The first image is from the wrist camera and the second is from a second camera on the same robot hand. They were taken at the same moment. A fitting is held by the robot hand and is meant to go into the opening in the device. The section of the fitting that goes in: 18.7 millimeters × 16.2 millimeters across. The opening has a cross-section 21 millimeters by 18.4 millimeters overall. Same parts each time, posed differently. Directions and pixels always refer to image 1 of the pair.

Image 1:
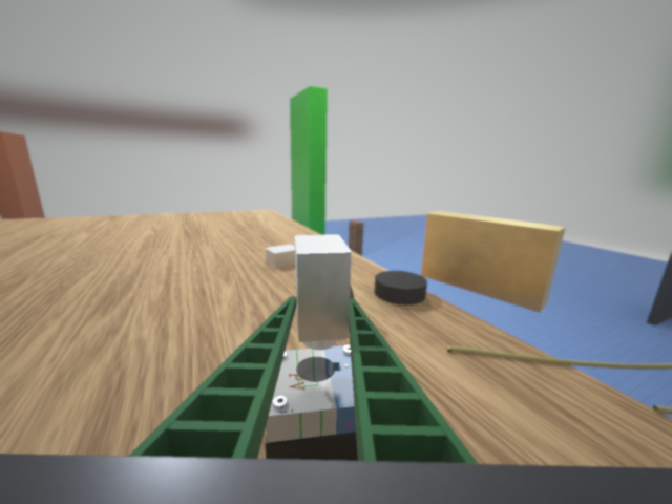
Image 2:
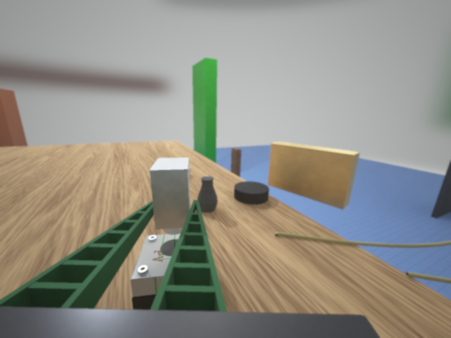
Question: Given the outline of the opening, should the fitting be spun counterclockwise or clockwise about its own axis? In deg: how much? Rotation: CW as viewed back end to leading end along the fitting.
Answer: 0.3 degrees counterclockwise

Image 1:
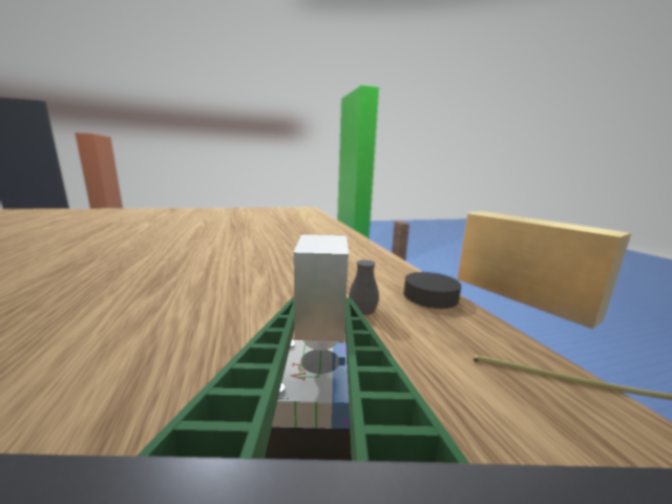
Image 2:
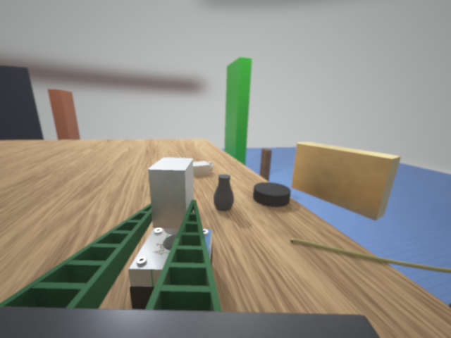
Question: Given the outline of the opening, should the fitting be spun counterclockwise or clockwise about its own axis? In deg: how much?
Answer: 0.0 degrees

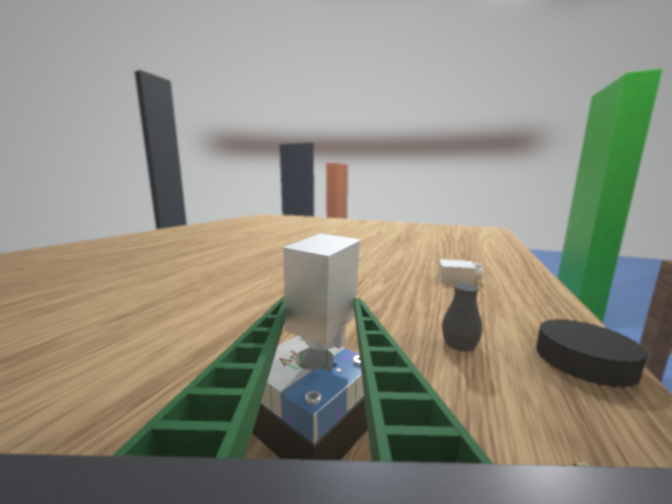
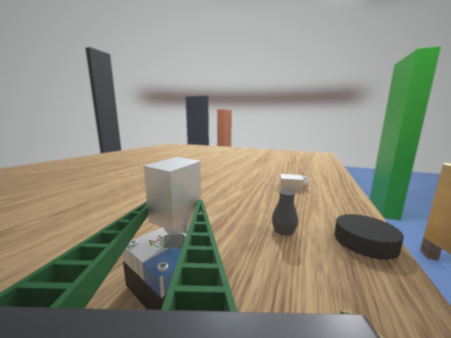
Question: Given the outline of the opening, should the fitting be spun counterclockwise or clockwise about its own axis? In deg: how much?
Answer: 12.0 degrees clockwise
